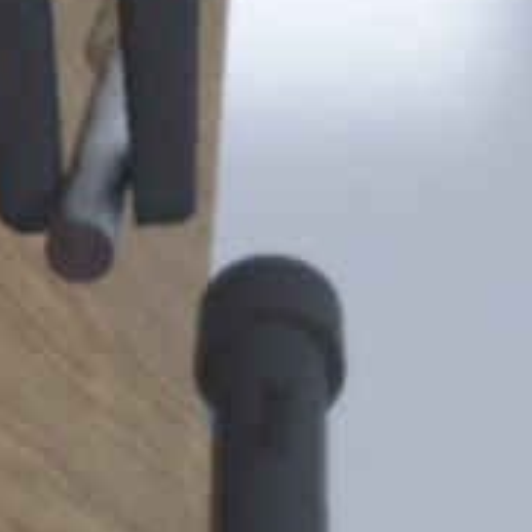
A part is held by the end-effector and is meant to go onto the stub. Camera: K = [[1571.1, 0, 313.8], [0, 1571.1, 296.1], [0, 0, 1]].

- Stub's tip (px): (79,252)
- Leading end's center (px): (270,314)
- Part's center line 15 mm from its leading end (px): (269,423)
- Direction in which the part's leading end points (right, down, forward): [-0.02, -0.52, 0.86]
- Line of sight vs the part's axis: 32°
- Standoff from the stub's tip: 0.0065 m
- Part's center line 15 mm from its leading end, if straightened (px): (270,408)
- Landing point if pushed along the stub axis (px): (269,279)
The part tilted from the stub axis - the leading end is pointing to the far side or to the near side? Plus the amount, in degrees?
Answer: Near side, 5°
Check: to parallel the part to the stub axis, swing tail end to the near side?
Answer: Yes
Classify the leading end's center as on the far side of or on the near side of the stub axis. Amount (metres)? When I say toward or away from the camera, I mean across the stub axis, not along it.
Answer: Far side, 0.0004 m
